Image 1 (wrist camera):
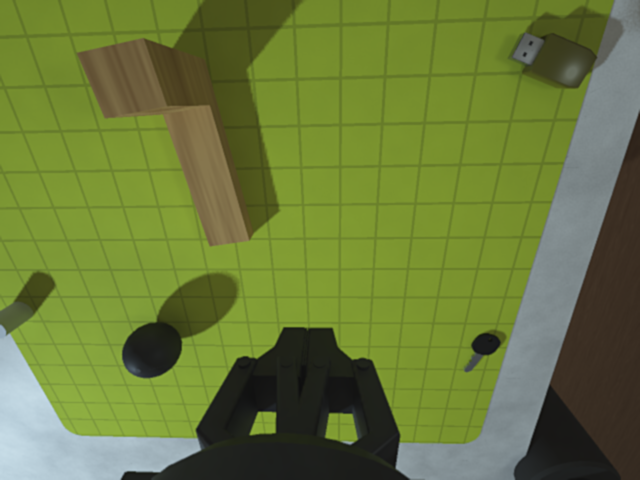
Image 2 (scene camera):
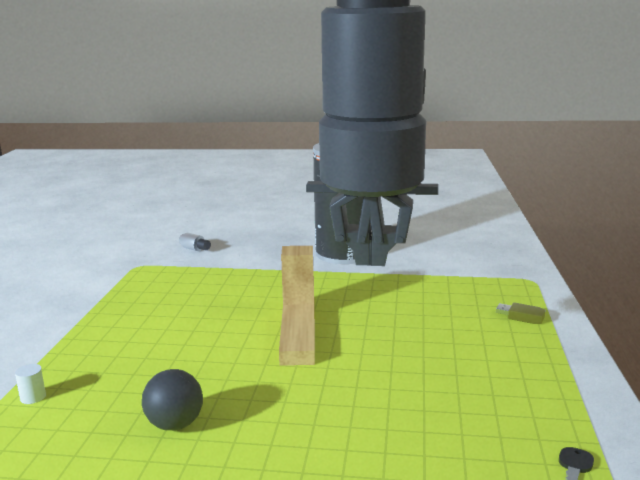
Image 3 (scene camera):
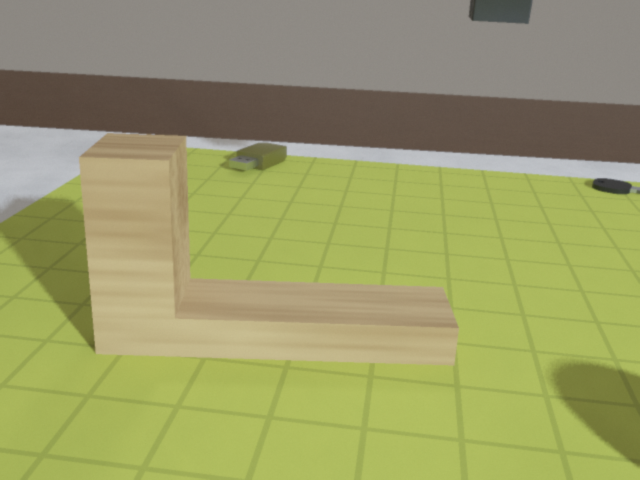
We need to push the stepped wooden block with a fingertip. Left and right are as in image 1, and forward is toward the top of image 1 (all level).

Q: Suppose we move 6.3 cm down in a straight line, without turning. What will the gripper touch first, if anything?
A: Nothing
